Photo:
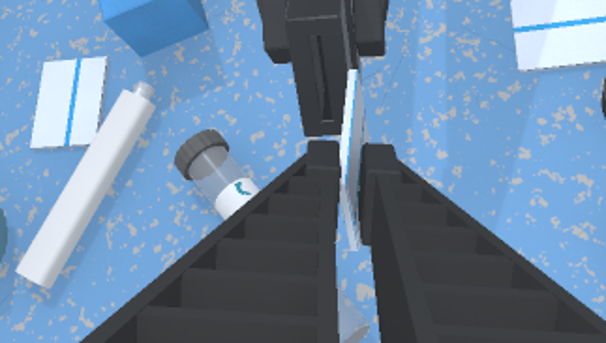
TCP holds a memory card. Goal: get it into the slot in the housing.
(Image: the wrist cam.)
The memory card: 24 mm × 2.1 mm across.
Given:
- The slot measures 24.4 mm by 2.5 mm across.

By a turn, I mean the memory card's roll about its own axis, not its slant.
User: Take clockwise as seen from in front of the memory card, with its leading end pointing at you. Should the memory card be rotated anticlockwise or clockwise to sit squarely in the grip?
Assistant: Anticlockwise

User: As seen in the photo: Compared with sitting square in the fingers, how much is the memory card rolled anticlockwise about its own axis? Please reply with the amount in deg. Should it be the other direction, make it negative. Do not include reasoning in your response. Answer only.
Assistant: 11

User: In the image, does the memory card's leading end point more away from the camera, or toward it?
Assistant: Away

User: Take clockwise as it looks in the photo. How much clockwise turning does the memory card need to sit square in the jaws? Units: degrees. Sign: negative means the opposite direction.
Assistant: 11
